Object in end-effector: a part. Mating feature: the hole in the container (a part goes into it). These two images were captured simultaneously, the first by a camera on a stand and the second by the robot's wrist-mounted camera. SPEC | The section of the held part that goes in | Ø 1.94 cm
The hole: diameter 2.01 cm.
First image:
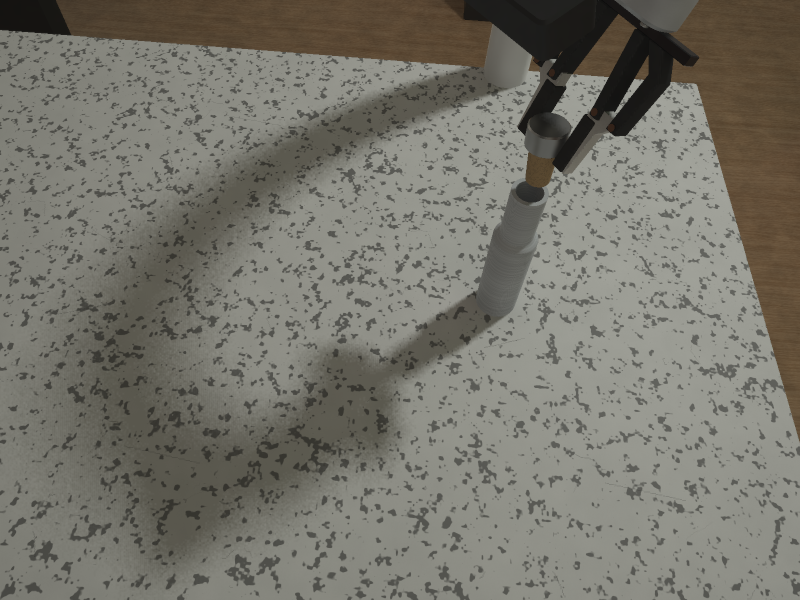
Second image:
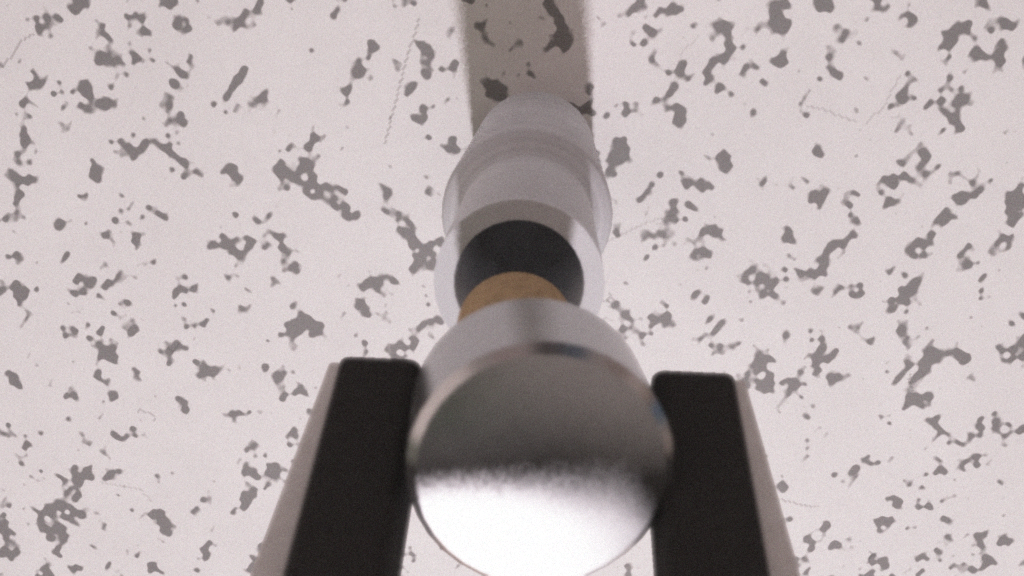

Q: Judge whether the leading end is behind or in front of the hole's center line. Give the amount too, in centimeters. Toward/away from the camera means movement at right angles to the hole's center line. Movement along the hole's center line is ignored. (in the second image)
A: 0.35 cm behind
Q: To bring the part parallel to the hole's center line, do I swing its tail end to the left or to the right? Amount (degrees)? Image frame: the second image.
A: 6 degrees left
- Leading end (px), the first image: (537, 179)
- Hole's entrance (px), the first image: (529, 191)
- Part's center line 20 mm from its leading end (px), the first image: (542, 155)
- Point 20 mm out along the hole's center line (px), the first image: (536, 171)
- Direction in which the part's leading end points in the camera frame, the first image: [0.00, 0.61, 0.80]
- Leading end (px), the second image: (514, 327)
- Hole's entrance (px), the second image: (518, 283)
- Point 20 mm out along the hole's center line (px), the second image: (514, 324)
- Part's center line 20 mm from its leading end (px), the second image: (524, 379)
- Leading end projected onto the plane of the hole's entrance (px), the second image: (517, 305)
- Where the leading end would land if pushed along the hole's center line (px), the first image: (534, 189)
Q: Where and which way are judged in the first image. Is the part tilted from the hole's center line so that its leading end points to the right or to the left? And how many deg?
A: 4 degrees right
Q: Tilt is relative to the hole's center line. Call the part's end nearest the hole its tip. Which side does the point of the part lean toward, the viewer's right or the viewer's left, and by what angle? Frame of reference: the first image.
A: The viewer's right, 4°
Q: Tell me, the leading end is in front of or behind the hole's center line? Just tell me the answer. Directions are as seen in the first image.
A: Behind
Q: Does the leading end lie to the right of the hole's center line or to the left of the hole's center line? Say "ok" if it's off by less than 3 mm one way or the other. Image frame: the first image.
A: ok
